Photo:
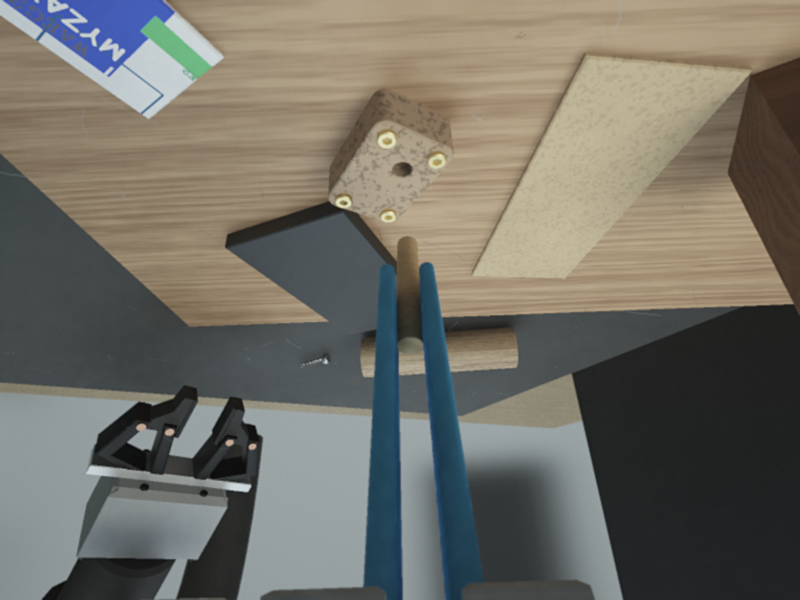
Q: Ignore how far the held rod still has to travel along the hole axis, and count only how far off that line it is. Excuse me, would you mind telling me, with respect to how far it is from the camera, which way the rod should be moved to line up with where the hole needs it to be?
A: Nearer the camera
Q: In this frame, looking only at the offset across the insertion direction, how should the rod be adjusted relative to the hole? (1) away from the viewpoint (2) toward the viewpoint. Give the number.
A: 2
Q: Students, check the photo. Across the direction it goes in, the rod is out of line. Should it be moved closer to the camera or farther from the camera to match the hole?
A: Closer
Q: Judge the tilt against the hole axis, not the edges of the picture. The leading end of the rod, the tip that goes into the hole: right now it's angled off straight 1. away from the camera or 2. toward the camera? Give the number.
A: 1
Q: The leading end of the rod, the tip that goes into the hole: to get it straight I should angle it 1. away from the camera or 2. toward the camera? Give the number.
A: 2
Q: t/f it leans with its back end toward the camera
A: true
